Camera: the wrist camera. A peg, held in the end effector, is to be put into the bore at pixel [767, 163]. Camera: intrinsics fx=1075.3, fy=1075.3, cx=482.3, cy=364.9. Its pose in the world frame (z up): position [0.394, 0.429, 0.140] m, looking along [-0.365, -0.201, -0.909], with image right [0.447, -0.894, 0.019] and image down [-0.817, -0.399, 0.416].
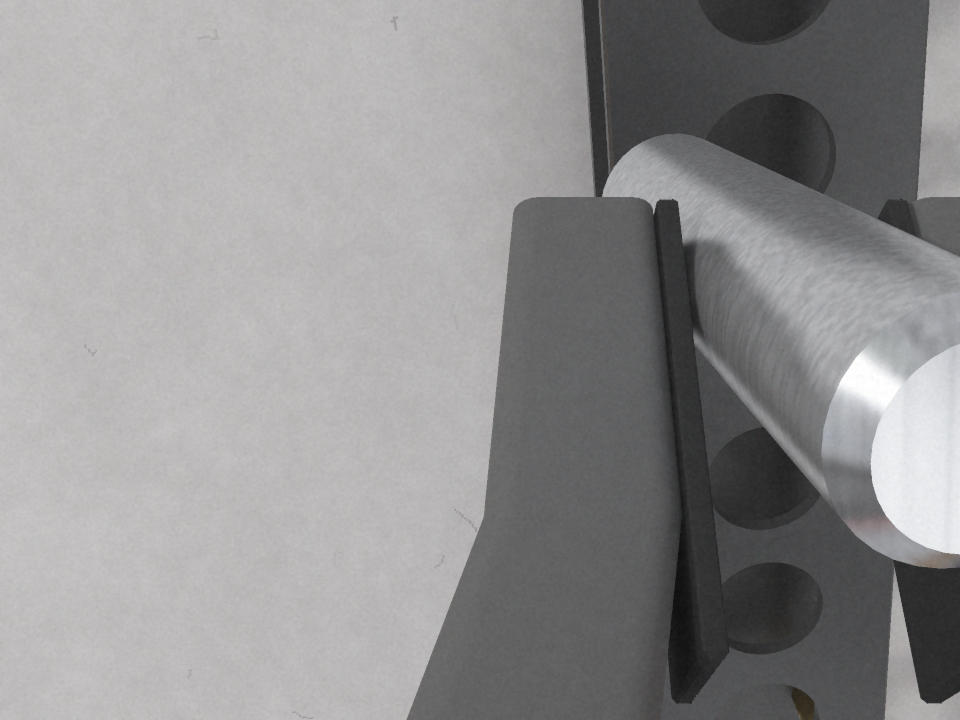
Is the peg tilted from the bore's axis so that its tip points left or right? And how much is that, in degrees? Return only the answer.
left, 2.8°
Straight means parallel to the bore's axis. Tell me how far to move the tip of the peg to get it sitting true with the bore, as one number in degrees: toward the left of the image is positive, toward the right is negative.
-2.8°
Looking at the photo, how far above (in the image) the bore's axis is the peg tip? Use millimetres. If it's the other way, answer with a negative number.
0.9
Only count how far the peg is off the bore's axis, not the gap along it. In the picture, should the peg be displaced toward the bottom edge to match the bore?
Yes
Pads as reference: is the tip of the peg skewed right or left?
left
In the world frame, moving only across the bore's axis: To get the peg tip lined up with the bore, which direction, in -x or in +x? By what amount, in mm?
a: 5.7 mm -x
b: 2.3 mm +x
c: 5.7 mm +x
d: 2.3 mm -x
c
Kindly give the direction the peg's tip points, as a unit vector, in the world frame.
[-0.11, 0.00, -0.99]
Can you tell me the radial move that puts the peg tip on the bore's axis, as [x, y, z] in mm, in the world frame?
[5.7, -13.5, 0.0]
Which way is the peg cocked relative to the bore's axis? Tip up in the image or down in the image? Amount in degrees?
down, 6.0°
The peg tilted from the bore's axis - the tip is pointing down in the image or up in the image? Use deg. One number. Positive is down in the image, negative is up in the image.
6.0
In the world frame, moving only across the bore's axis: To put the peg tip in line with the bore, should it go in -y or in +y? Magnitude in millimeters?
-y, 13.5 mm
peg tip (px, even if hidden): (667, 202)
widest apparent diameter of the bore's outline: 144 px
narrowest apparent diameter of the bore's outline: 128 px
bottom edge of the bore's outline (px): (759, 229)
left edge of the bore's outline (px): (699, 163)
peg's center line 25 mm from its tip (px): (745, 262)
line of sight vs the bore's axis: 20.9°
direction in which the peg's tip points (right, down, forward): [-0.07, -0.32, 0.95]
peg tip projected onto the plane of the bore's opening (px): (638, 155)
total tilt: 6.6°
